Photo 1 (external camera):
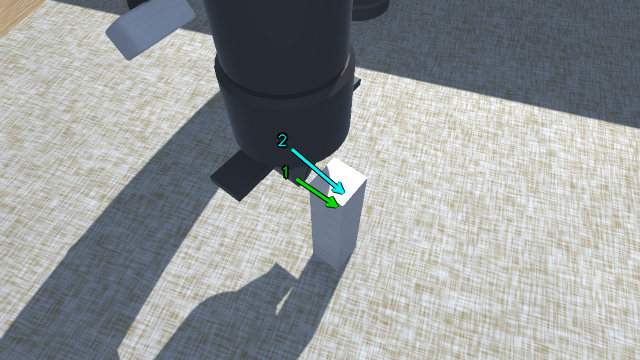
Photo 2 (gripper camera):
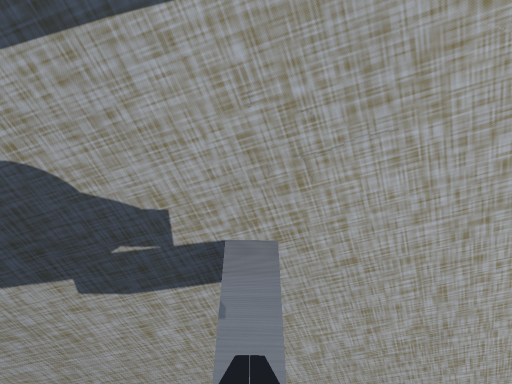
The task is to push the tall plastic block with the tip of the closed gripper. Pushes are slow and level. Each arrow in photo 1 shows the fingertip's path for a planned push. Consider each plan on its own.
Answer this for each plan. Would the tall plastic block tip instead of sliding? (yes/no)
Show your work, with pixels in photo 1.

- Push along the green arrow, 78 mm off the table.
Center of mass: [336, 220]
Path: [297, 179] to [335, 205]
The push is 78 mm up, and the edge of the base is 13 mm past the center of mass.
Tipping takes table friction over about 0.2, and most tables have more.
Answer: yes

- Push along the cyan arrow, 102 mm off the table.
Center of mass: [336, 220]
Path: [292, 149] to [342, 191]
The push is 102 mm up, and the edge of the base is 14 mm past the center of mass.
Tipping takes table friction over about 0.1, and most tables have more.
Answer: yes
